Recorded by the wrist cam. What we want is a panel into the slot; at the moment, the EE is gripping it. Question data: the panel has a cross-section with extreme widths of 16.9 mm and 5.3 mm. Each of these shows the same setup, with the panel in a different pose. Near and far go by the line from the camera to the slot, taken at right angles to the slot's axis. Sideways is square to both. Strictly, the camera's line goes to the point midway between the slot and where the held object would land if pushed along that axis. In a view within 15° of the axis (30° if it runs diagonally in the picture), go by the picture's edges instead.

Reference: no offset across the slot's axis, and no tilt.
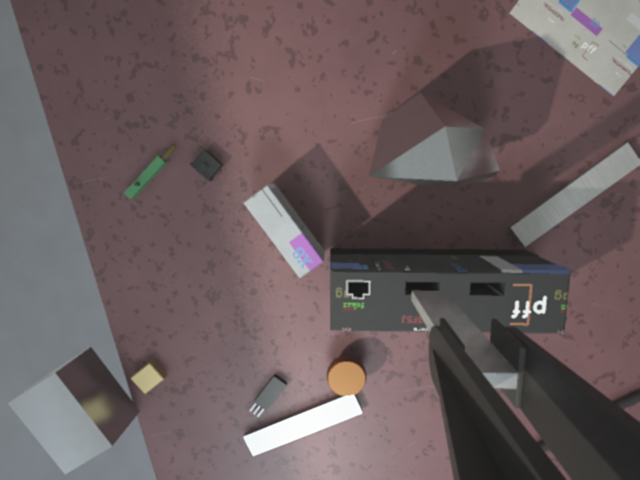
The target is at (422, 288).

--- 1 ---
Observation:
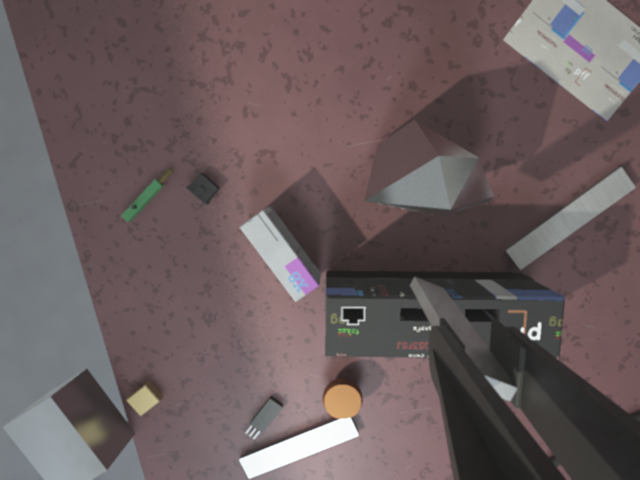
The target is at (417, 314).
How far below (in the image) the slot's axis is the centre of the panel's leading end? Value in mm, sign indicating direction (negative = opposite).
-19.2
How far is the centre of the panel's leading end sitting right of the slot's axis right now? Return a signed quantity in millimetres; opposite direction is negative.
2.0
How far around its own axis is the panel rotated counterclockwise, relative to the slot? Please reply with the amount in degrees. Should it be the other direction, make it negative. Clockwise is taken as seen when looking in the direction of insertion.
-22
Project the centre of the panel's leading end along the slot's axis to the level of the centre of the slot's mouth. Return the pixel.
(422, 281)

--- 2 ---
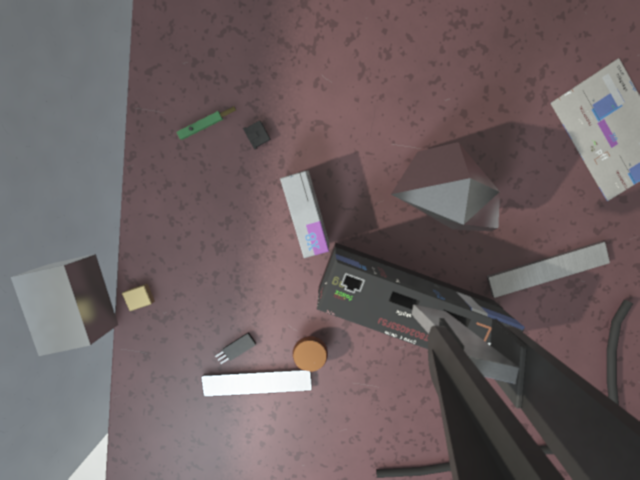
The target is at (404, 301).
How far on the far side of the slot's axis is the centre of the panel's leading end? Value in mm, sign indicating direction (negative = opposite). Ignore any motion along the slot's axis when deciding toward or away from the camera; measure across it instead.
-6.5
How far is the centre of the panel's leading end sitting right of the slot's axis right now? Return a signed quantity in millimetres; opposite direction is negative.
8.7
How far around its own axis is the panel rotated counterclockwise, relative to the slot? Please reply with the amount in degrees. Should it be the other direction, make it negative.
8
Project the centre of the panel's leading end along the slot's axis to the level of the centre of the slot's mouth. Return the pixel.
(411, 286)

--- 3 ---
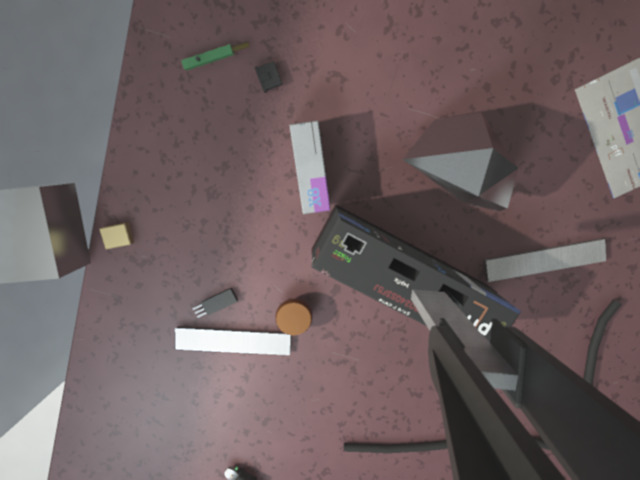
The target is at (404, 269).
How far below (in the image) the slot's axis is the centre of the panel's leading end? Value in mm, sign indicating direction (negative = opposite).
2.4
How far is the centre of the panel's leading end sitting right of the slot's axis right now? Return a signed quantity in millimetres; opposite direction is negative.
4.0
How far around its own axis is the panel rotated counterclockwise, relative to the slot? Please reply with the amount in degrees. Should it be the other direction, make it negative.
23
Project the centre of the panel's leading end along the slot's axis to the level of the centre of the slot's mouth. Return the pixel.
(410, 273)

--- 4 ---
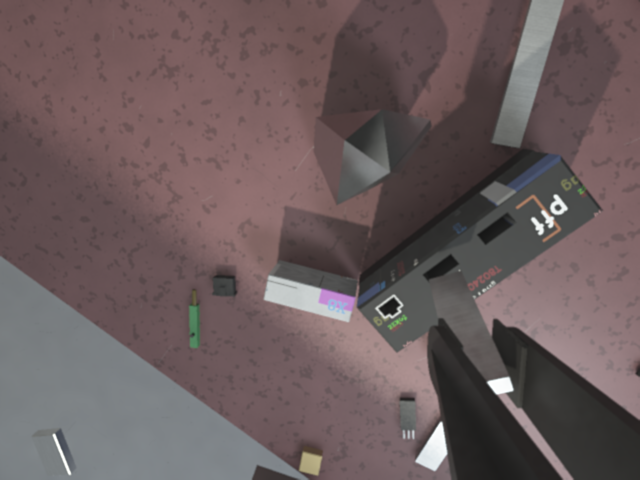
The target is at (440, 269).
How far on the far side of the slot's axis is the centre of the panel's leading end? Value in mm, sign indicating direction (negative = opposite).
1.8
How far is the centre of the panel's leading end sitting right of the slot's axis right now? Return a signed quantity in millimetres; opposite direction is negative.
0.5
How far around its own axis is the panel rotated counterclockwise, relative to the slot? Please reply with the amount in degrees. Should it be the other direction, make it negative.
-21
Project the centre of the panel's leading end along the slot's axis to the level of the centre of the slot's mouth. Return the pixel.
(442, 271)

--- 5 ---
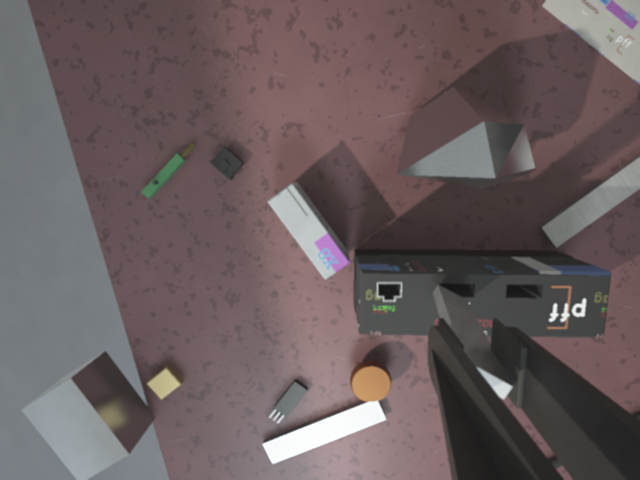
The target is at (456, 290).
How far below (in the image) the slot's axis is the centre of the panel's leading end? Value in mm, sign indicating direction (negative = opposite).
1.7
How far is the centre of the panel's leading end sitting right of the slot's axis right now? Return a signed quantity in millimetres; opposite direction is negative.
-4.8
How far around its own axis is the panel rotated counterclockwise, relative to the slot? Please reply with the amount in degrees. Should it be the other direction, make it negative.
-27
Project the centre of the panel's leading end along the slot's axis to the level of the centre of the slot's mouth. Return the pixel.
(447, 293)

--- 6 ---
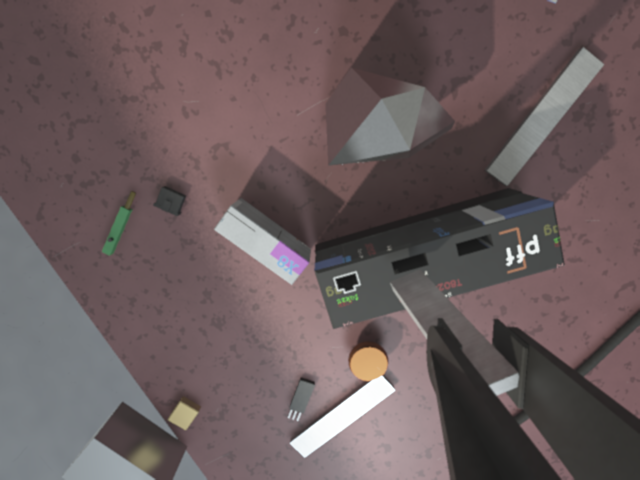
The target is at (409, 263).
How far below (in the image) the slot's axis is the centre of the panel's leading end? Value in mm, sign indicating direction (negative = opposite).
5.1
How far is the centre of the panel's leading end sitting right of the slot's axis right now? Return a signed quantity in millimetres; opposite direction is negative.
-4.0
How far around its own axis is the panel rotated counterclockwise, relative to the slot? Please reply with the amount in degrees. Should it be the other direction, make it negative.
5
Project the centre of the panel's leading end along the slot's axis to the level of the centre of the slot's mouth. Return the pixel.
(402, 272)
